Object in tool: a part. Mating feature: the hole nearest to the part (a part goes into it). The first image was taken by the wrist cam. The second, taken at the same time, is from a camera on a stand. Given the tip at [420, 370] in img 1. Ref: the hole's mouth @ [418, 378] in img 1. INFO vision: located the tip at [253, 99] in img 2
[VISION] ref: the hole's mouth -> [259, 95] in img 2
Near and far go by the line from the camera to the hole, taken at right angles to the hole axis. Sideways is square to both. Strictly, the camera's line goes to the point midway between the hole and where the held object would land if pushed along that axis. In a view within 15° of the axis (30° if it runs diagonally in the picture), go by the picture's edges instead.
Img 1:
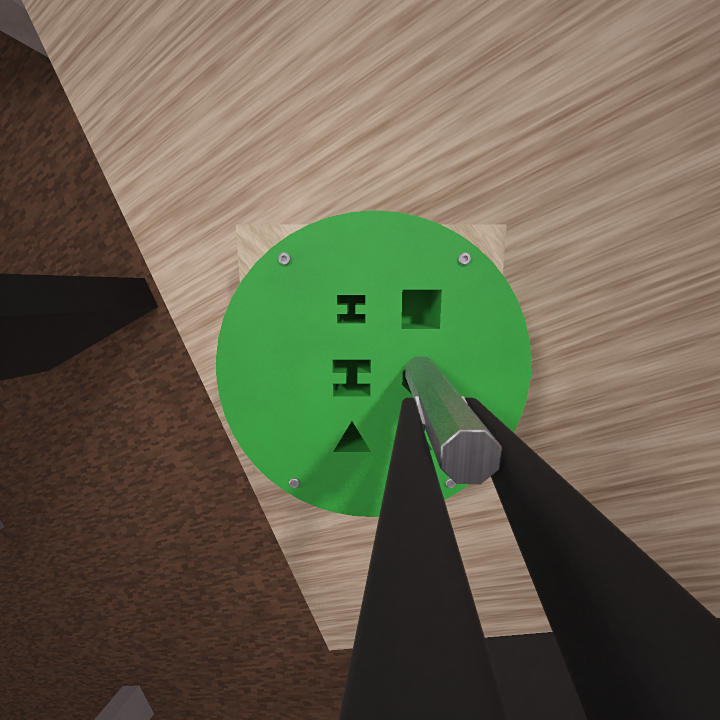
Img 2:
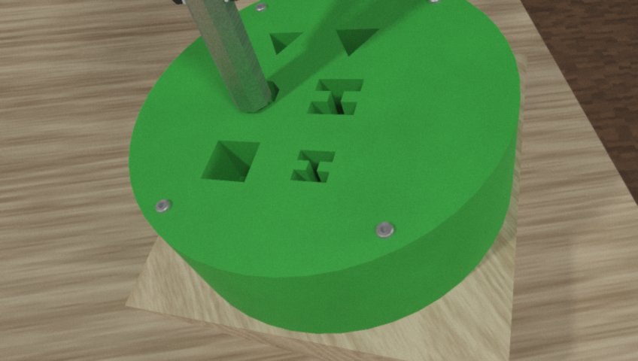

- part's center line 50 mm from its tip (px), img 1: [440, 405]
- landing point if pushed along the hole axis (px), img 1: [419, 369]

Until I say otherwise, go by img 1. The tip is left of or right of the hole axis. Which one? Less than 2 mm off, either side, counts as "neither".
neither

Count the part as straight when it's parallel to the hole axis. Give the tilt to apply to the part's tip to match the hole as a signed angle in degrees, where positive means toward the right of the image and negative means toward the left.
-2°

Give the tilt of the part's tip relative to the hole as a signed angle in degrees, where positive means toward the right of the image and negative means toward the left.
+2°
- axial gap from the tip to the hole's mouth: 0.002 m

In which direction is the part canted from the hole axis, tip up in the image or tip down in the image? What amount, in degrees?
0°
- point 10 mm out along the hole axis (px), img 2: [250, 77]
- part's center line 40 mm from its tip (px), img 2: [217, 18]
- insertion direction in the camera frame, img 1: [0.00, -0.21, 0.98]
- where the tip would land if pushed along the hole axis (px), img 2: [255, 102]

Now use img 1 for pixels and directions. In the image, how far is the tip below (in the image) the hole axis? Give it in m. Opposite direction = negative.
-0.004

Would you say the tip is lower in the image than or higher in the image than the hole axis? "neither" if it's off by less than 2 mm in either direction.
higher
